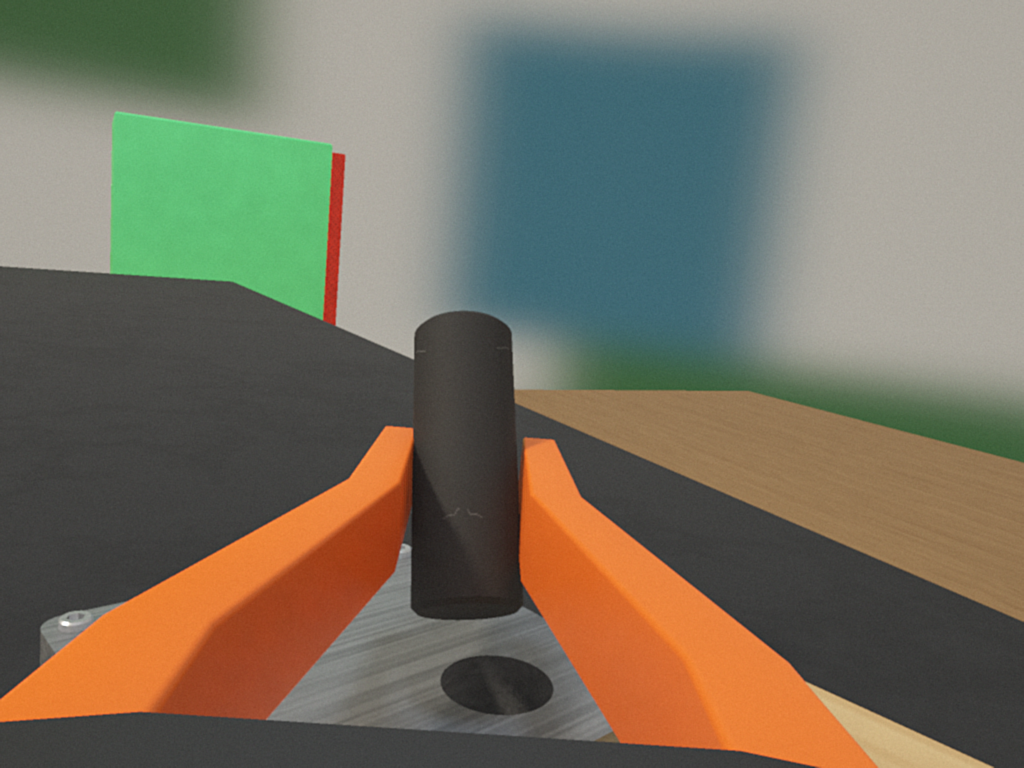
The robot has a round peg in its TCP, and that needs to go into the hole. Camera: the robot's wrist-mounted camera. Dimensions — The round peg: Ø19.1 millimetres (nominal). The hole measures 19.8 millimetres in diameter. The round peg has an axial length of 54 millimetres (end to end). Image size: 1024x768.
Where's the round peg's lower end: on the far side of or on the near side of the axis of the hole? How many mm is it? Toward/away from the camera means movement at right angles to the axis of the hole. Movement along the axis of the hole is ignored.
Near side, 2.5 mm
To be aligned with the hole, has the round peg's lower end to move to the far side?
Yes
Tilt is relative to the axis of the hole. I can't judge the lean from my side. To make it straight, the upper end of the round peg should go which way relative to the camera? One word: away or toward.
toward
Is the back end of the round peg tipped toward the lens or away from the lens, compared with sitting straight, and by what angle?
Away from the lens, 34°
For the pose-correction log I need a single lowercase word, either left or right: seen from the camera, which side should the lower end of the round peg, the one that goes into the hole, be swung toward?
left
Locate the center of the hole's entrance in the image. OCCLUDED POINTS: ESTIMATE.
(497, 683)
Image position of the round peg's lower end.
(467, 612)
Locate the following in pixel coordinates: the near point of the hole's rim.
(495, 714)
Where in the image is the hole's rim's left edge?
(440, 678)
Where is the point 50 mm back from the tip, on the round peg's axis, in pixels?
(463, 348)
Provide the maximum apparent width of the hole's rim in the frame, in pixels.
113 px
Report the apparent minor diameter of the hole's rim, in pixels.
59 px
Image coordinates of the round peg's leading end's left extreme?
(416, 613)
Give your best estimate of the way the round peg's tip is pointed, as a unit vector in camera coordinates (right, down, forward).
[0.04, 0.91, -0.42]
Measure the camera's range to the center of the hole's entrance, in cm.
15.0 cm
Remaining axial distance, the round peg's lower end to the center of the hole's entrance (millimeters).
13.7 mm
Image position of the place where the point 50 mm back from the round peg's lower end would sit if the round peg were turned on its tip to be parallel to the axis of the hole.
(493, 316)
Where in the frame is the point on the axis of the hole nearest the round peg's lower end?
(504, 609)
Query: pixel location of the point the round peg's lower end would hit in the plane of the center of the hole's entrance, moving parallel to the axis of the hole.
(460, 687)
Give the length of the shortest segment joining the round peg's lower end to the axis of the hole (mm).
6.6 mm
